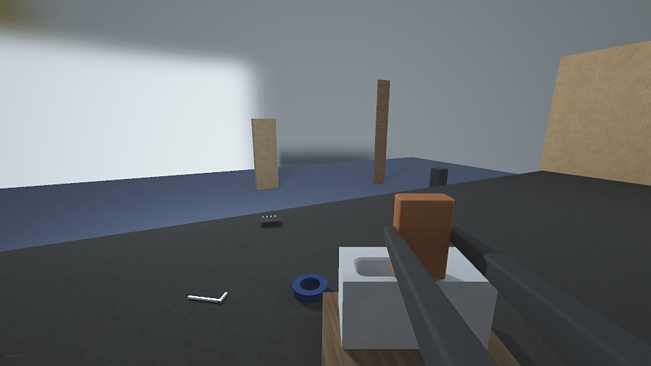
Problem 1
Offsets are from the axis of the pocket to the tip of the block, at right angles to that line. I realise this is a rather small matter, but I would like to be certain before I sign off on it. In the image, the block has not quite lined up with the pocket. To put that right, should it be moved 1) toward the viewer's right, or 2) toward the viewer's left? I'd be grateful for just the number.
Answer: 2
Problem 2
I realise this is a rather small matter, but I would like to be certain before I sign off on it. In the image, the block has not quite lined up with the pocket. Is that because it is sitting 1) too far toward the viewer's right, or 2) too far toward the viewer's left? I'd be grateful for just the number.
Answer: 1
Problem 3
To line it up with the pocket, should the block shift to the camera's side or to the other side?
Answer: the other side
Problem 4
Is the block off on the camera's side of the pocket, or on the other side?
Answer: the camera's side
